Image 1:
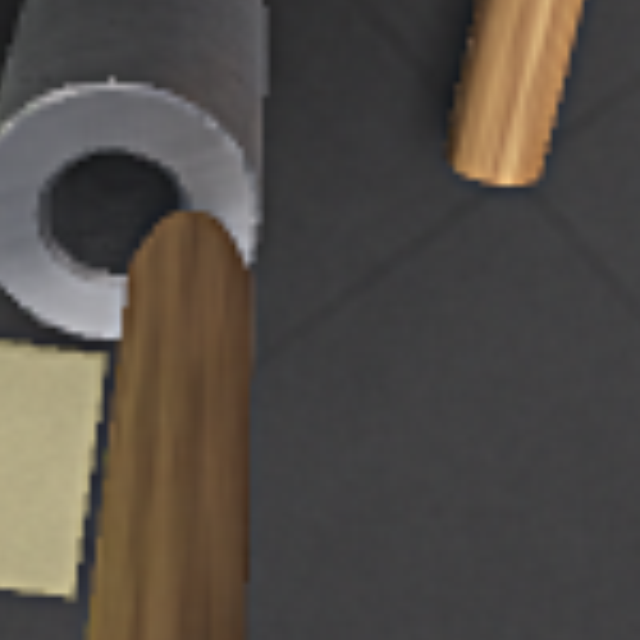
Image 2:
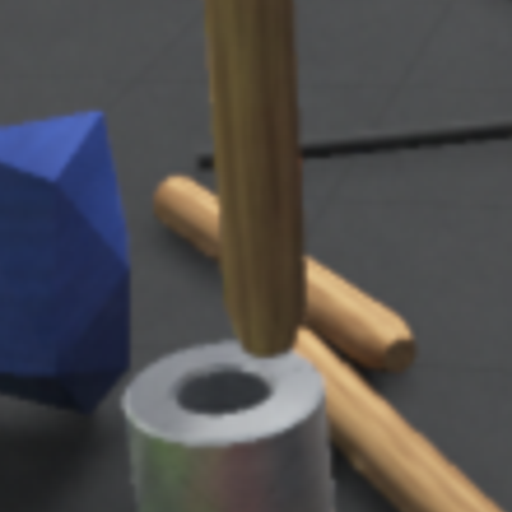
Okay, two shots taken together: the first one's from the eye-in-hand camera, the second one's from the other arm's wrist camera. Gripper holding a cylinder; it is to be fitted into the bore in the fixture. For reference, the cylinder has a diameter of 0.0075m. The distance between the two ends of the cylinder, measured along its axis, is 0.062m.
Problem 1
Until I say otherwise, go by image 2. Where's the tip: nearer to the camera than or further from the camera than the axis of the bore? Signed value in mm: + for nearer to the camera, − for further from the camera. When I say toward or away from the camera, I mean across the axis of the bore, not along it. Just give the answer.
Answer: -2.1
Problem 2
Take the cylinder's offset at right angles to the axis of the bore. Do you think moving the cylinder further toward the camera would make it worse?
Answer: No
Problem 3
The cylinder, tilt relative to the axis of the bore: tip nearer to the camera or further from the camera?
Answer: Further
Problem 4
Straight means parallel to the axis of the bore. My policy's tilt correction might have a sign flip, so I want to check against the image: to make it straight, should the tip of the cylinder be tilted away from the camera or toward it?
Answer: The tip should be tilted toward the camera.
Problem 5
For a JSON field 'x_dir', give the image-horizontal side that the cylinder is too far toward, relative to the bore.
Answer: right
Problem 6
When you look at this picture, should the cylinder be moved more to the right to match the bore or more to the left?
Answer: left
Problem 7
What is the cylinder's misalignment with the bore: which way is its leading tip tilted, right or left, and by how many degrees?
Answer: Left, 2 degrees
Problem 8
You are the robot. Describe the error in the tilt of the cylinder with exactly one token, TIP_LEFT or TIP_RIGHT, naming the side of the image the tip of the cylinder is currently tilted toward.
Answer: TIP_LEFT
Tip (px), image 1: (191, 245)
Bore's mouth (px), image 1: (114, 218)
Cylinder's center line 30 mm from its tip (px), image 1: (172, 555)
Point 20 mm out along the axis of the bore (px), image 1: (89, 387)
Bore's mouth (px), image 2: (223, 388)
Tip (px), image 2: (268, 344)
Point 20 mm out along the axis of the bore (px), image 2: (202, 186)
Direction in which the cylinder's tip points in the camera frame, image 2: [0.03, 0.89, 0.45]
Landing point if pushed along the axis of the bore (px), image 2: (271, 372)
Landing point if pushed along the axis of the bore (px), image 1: (193, 223)
